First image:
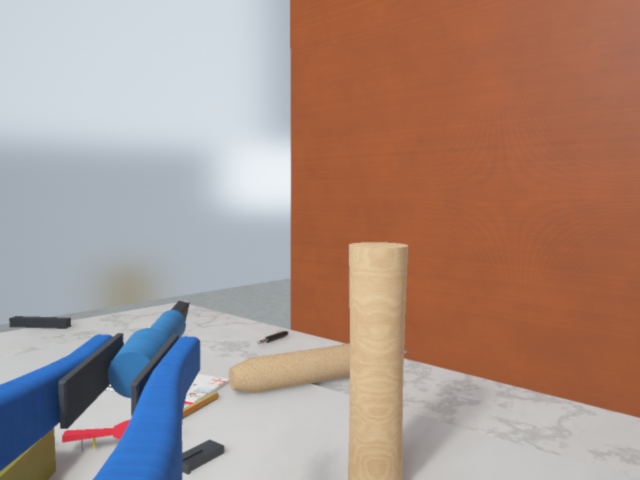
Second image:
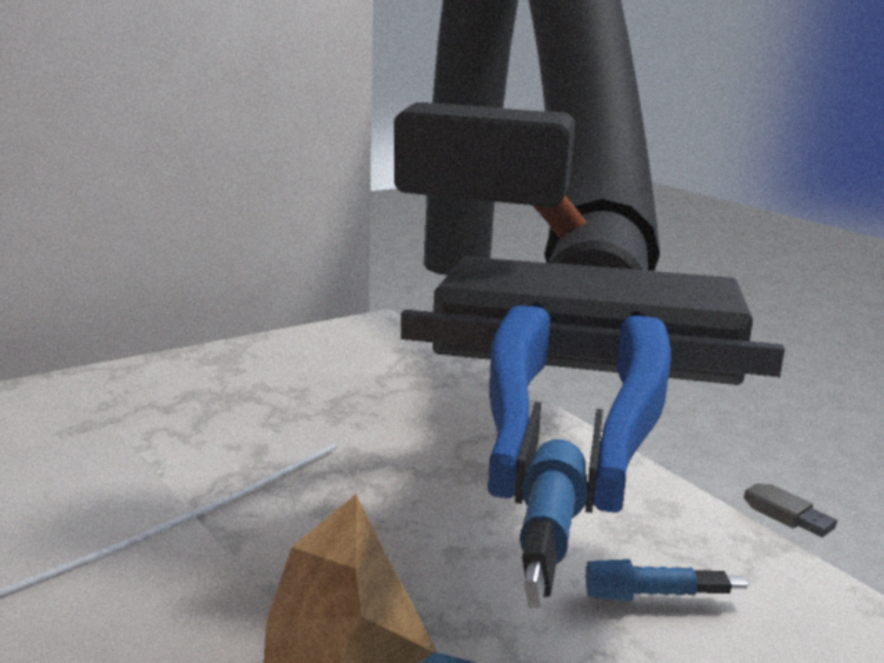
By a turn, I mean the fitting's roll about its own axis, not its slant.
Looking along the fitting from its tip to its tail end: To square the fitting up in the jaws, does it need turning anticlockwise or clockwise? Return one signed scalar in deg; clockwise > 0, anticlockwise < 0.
13
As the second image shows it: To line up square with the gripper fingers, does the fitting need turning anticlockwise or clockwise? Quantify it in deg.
13° clockwise
